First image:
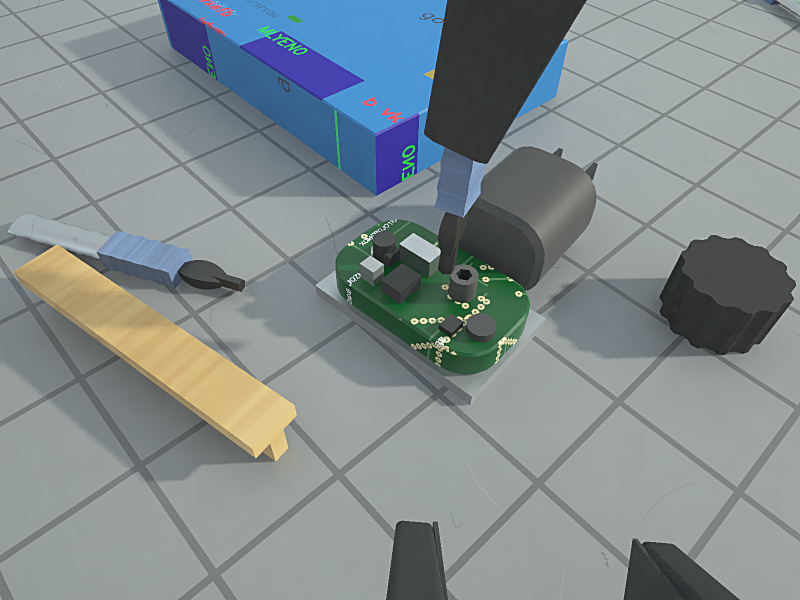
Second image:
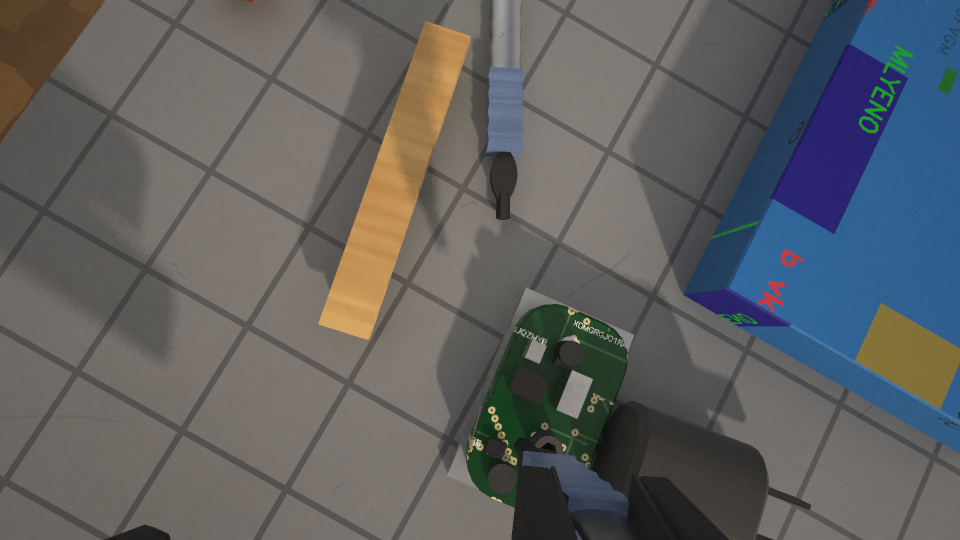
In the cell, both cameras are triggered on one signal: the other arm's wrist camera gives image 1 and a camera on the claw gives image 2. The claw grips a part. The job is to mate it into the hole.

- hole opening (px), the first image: (464, 274)
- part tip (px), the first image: (445, 270)
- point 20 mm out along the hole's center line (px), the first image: (472, 215)
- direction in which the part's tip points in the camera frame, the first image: [-0.08, 0.72, 0.69]
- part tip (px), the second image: (521, 445)
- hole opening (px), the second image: (548, 451)
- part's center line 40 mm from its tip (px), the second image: (584, 508)
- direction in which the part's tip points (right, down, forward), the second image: [-0.17, 0.07, 0.98]
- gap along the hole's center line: 8.4 mm
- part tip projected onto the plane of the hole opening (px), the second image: (516, 437)
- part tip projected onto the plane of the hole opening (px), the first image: (443, 293)

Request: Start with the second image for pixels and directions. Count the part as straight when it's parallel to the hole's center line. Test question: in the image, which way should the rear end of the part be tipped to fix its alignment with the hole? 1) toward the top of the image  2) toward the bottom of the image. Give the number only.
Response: 1

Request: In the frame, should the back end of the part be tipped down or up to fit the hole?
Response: up

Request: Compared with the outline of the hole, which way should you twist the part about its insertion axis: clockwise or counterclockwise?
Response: Twist it clockwise.

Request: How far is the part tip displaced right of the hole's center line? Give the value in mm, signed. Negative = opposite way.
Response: -8.1

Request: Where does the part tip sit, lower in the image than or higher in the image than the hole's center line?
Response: higher

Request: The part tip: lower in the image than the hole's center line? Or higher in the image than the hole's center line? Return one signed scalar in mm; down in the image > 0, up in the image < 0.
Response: -3.4
